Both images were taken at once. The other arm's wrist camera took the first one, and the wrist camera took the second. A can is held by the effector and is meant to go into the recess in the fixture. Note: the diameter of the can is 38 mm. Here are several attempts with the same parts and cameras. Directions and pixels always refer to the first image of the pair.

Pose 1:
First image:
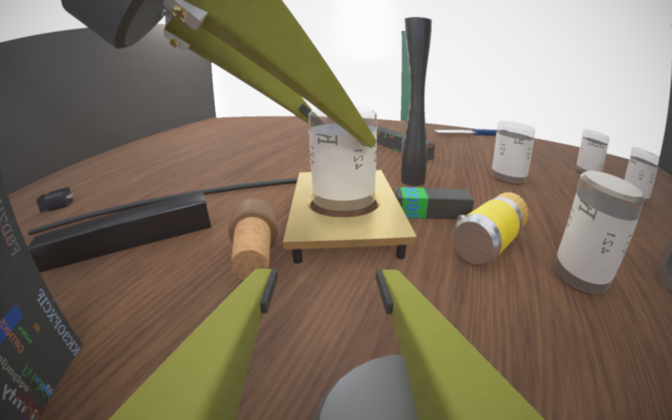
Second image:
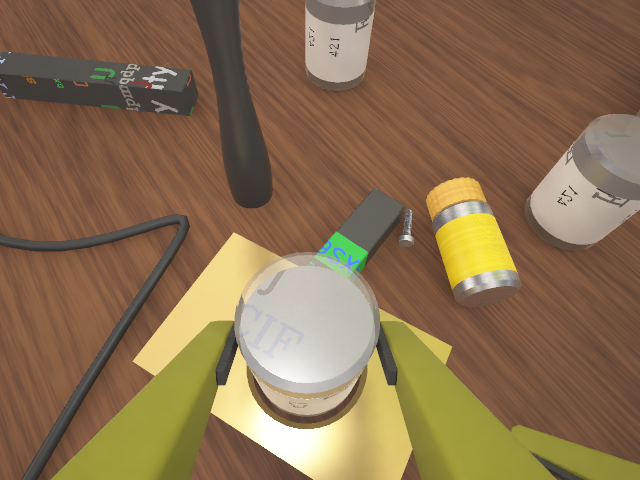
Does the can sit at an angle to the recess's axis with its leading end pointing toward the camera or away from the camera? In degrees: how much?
0 degrees
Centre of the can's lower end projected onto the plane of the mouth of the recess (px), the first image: (343, 200)
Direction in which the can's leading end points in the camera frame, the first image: [0.02, 0.90, 0.44]

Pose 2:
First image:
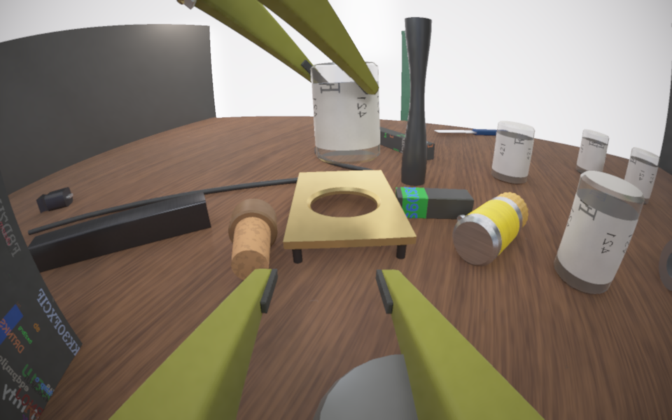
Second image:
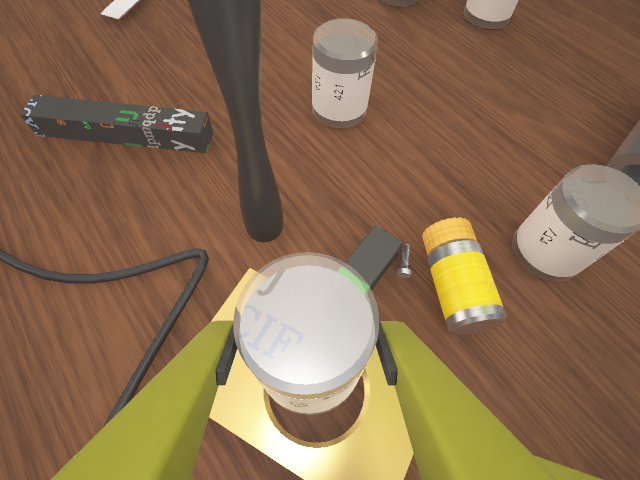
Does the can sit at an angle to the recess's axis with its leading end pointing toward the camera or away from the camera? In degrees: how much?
1 degree toward
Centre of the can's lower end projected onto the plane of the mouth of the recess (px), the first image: (348, 196)
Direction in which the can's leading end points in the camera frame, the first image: [0.05, 0.91, 0.42]
